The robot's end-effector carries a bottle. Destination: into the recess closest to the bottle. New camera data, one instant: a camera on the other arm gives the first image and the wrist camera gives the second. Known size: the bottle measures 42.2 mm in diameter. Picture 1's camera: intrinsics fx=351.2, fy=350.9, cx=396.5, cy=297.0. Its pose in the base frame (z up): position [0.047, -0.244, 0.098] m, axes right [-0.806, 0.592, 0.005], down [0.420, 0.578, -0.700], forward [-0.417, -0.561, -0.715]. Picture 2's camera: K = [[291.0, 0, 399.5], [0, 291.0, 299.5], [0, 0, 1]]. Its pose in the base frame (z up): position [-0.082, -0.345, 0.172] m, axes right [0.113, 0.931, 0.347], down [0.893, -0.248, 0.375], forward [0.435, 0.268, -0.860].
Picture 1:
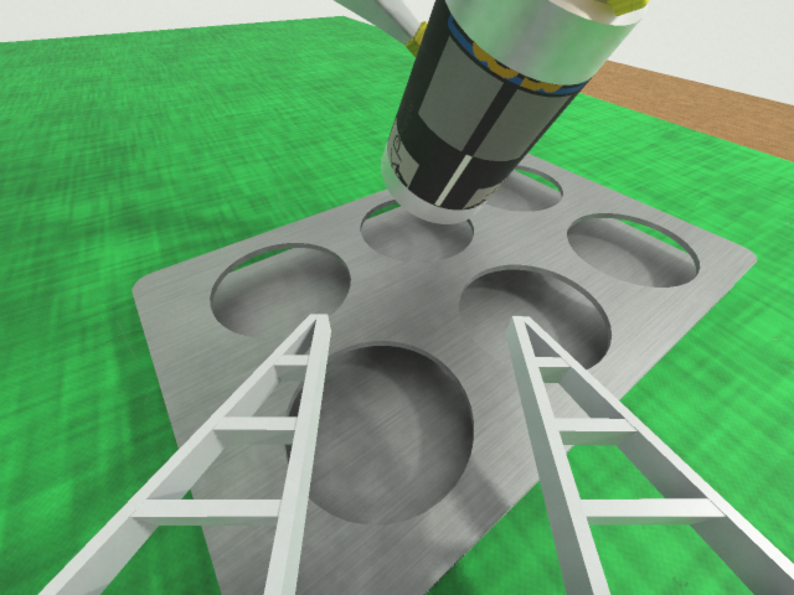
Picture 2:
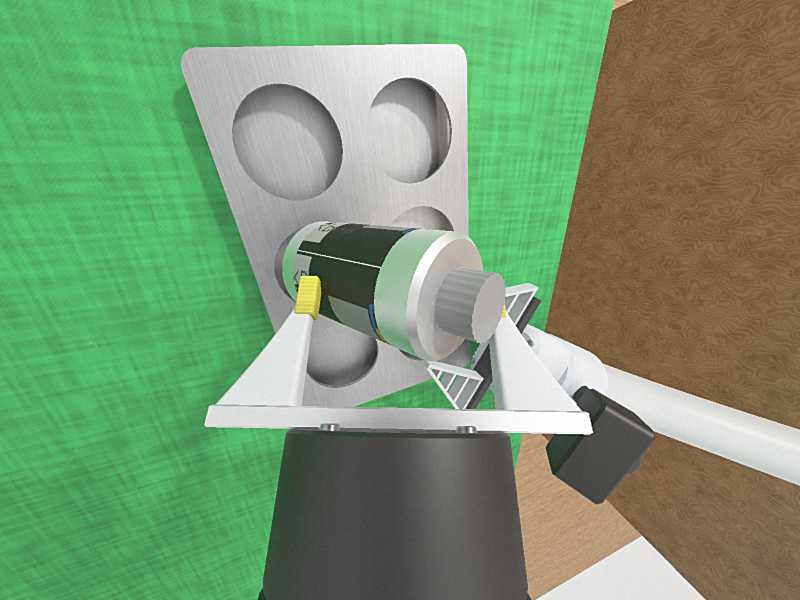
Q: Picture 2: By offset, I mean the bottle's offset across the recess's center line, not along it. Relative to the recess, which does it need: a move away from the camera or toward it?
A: away
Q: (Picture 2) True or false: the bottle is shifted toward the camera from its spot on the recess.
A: True
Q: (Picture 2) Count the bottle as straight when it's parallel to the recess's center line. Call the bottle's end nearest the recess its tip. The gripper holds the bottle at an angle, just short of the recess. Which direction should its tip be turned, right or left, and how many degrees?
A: Right, 27.3 degrees
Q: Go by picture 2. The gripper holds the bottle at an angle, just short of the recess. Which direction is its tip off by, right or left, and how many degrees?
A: Left, 27.3 degrees
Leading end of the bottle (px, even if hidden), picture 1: [432, 179]
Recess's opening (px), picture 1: [416, 226]
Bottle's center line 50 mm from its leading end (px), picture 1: [505, 53]
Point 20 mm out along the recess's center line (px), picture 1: [419, 181]
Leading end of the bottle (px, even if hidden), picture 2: [322, 266]
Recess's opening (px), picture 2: [321, 268]
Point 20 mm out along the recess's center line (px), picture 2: [325, 280]
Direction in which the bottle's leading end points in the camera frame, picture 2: [-0.74, -0.22, 0.64]
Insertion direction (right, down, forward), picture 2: [-0.35, -0.37, 0.86]
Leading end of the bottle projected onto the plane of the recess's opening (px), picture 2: [318, 257]
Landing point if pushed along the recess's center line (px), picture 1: [429, 221]
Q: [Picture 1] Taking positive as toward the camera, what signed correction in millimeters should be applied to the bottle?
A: +4 mm
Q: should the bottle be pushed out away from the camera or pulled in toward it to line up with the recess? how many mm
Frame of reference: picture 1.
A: pulled in toward the camera, 4 mm
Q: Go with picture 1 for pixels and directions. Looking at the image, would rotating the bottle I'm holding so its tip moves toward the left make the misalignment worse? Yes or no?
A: Yes
